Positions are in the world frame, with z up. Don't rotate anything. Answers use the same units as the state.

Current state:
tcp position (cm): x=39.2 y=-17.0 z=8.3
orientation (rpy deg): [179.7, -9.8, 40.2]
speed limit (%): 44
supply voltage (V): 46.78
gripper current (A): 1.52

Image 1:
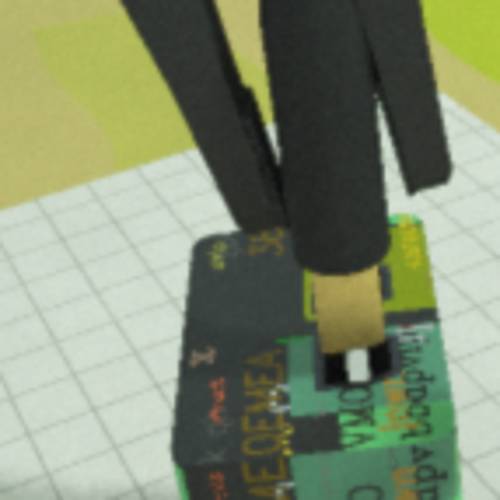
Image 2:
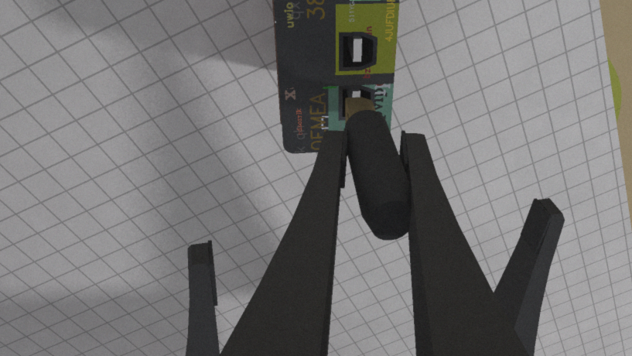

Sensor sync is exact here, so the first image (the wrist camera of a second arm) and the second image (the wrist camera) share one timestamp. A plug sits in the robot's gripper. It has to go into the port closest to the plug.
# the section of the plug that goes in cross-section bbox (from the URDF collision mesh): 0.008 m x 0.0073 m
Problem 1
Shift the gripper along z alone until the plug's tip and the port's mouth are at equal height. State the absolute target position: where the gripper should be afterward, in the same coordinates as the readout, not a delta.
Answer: x=39.2 y=-17.0 z=7.9
